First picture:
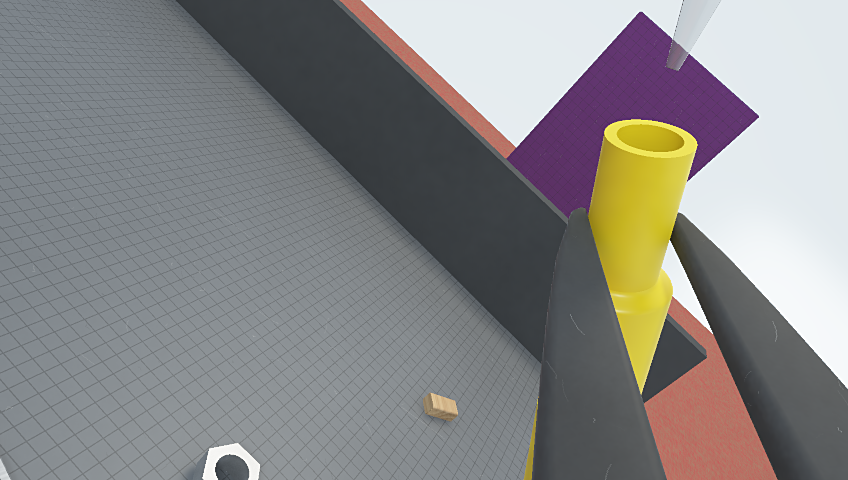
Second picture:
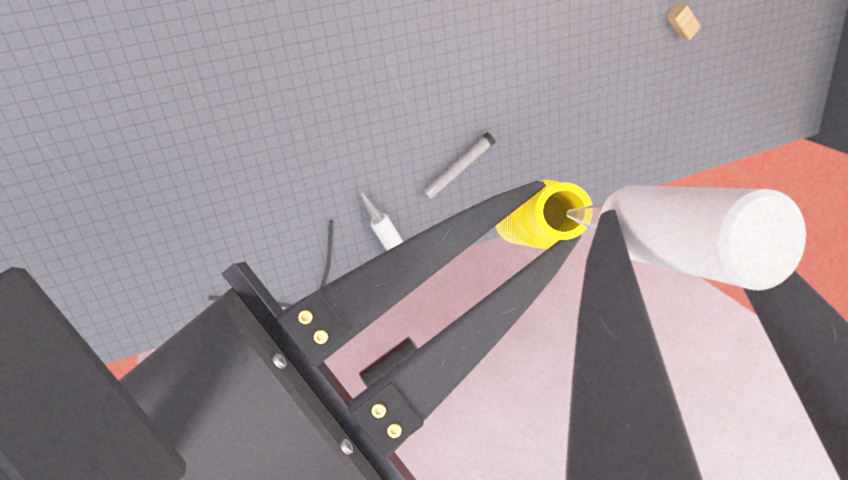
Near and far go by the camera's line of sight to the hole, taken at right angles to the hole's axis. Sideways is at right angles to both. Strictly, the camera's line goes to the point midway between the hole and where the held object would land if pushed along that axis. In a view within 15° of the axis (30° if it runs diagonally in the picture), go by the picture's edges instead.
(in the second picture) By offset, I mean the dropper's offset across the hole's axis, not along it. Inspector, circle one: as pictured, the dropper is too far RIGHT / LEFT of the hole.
Left
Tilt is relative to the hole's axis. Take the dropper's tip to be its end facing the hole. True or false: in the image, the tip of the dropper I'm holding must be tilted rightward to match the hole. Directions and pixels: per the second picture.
True
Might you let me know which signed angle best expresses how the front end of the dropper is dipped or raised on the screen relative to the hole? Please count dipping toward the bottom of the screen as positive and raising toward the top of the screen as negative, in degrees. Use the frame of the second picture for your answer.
-5°
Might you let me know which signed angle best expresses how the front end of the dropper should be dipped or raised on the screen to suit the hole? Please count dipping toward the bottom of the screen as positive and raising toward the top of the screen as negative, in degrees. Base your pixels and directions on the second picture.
+5°
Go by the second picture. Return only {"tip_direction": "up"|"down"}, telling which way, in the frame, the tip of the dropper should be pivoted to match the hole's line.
{"tip_direction": "down"}
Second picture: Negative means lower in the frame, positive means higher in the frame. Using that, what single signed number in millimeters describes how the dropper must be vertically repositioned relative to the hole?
+1.1 mm
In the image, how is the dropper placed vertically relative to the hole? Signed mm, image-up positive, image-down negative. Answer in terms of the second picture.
-1.1 mm
